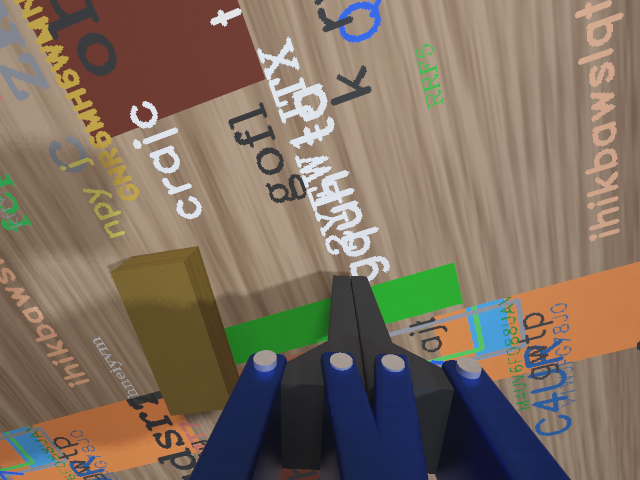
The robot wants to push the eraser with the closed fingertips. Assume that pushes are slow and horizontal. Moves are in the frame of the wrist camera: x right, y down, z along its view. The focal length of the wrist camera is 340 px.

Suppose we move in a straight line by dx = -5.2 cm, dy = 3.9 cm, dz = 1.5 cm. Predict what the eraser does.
It slides, and turns clockwise by about 25° (seen from above).

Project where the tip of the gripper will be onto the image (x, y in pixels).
(206, 401)
